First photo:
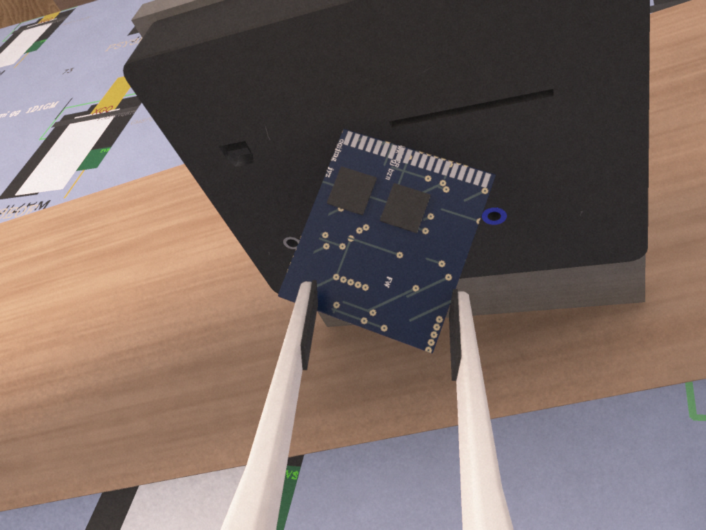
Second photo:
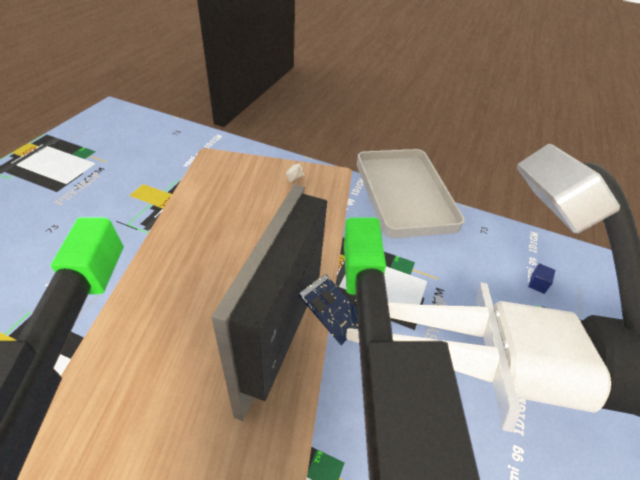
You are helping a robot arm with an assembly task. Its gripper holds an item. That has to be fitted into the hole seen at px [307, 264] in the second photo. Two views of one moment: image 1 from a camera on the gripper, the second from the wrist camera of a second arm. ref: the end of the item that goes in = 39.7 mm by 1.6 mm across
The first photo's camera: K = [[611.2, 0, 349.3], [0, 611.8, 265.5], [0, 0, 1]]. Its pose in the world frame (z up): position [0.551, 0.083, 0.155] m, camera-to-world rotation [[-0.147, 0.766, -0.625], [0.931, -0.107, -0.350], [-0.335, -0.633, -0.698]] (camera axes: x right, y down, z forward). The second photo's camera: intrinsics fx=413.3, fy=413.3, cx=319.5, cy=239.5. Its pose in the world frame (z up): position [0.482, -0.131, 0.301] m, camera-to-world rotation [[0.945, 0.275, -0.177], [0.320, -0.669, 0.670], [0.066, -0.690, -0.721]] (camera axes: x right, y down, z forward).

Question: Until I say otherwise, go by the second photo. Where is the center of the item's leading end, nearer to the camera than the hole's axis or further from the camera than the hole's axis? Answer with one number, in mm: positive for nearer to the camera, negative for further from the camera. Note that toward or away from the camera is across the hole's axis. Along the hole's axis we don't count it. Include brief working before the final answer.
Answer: The second photo: leading end at (312, 283), hole at (307, 264)
The first photo: leading end at (418, 151), hole at (467, 109)
Let g be the gap along the axis, d the offset away from the second photo's camera, and s the offset downward in the second photo
s ≈ 12.5 mm
In the second photo it looks 7.2 mm out along the axis: 0.98 g + 0.19 d = 7.2
In the first photo it looks -11.8 mm across the axis (right is positive): 0.78 d - 0.62 s = -11.8
Solving: g = 8.4 mm, d = -5.2 mm
Answer: +5.2

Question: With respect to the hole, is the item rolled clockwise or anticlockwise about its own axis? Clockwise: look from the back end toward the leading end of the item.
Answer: clockwise

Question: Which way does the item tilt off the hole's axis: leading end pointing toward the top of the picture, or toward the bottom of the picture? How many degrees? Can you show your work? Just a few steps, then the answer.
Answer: Leading end at (312, 283)
30 mm back along its center line: (339, 314)
If it were straight, that would be at (351, 295)
The difference has a component of 22.2 px toward the bottom of the picture
At about 1.4 px/mm, that's 22.2 / 1.4 = 15.9 mm
Its back end leans asin(15.9 / 30) = 32° that way, so its leading end points toward the top of the picture
Answer: up, 32°
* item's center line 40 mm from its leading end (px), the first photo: (361, 302)
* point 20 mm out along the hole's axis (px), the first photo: (465, 163)
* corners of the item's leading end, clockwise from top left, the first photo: (344, 128), (495, 174), (494, 176), (345, 131)
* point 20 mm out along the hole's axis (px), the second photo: (333, 272)
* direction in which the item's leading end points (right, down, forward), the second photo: [-0.65, -0.74, 0.14]
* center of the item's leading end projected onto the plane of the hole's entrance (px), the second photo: (301, 280)
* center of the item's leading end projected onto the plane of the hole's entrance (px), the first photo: (420, 130)
